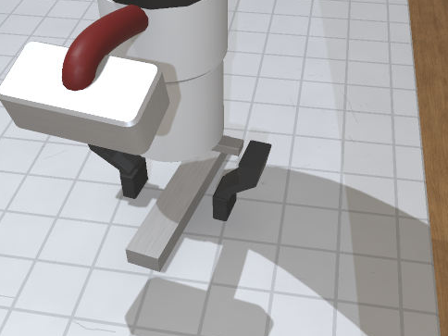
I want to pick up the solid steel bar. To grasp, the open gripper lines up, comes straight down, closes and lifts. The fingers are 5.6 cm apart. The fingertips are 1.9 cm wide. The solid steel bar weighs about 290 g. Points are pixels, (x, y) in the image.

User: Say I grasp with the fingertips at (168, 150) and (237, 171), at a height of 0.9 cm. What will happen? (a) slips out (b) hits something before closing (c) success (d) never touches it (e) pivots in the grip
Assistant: c
